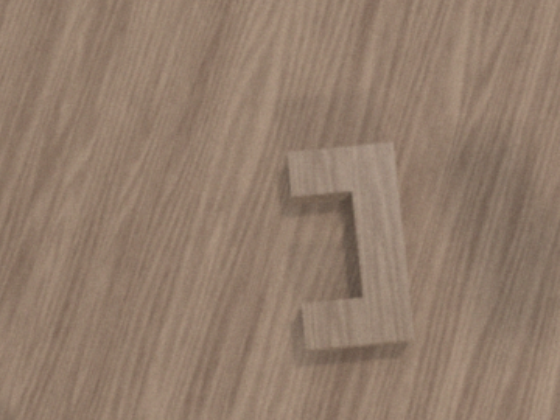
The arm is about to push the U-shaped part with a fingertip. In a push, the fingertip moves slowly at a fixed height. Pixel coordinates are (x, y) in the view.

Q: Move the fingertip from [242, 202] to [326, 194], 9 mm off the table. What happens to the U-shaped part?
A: It slides, and turns clockwise by about 20° (seen from above).
